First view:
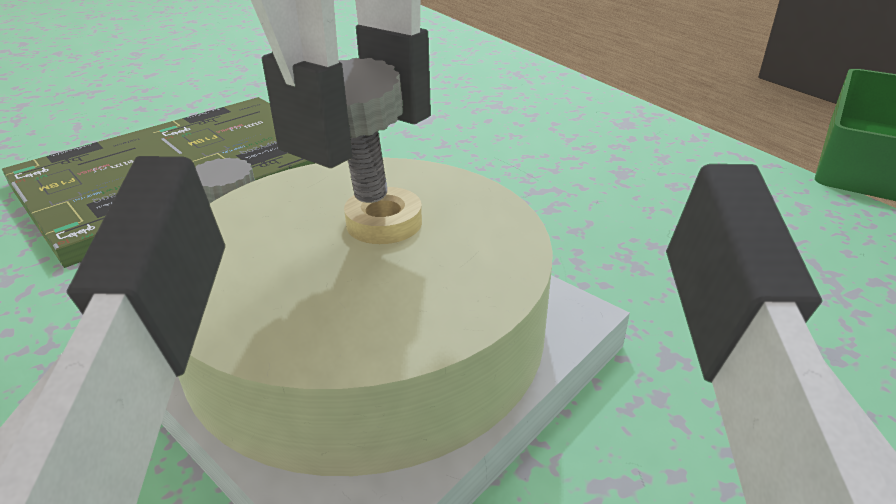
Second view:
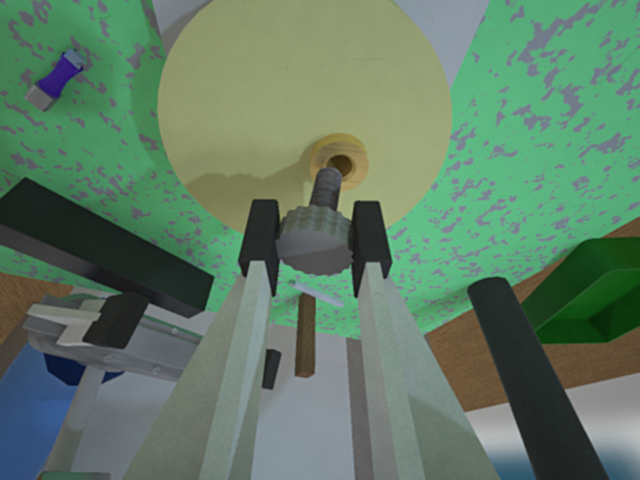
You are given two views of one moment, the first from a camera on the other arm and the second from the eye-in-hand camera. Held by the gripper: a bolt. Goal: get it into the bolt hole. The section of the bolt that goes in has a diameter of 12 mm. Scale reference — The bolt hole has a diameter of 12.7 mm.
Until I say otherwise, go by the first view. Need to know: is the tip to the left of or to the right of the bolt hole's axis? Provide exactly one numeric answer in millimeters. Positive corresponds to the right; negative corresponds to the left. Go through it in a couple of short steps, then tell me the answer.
Tip at (371, 193), bolt hole at (382, 205)
Gap along the axis ≈ 7.2 mm
Pushed straight in, it lands at (372, 210)
Its miss has a component of 10.5 px to the left
Scale that way ≈ 2.83 px/mm
Offset = 10.5 / 2.83 = 3.7 mm
Answer: -3.7
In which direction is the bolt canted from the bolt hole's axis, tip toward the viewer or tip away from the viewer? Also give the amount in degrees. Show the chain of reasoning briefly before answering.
If it were straight, the bolt would be seen about 61° from end-on
It's seen about 52° from end-on
Its rear end leans 61 - 52 = 9° toward the viewer, so its tip points away from the viewer
Answer: 9 deg away
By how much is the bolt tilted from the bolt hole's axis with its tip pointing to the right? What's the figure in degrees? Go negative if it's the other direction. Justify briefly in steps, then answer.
Tip at (371, 193)
30 mm back along its center line: (358, 118)
If it were straight, that would be at (363, 110)
The difference has a component of 5.7 px to the left
At about 3.19 px/mm, that's 5.7 / 3.19 = 1.8 mm
Its rear end leans asin(1.8 / 30) = 3° that way, so its tip points to the right
Answer: 3
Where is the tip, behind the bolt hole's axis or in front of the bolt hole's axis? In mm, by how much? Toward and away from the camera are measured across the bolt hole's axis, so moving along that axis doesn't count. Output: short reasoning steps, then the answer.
The first view: tip at (371, 193), bolt hole at (382, 205)
The second view: tip at (329, 177), bolt hole at (339, 168)
Let g be the gap along the axis, d the offset away from the first view's camera, and s the offset to the right in the first view
s ≈ -3.7 mm
In the first view it looks 4.6 mm out along the axis: 0.86 g + 0.5 d = 4.6
In the second view it looks 3.2 mm out along the axis: 0.57 g - 0.49 d + 0.66 s = 3.2
Solving: g = 7.2 mm, d = -3.2 mm
Answer: 3.2 mm in front
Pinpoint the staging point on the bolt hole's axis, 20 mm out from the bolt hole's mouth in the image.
(378, 154)
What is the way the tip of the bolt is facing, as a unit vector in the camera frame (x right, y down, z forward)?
[0.05, 0.72, 0.69]
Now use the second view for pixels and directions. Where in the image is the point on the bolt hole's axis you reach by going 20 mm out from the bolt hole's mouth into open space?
(341, 196)
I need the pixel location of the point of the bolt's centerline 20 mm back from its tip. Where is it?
(322, 208)
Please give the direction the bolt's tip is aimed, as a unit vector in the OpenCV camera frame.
[0.16, -0.78, 0.61]
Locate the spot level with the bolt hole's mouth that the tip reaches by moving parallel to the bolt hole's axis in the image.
(328, 167)
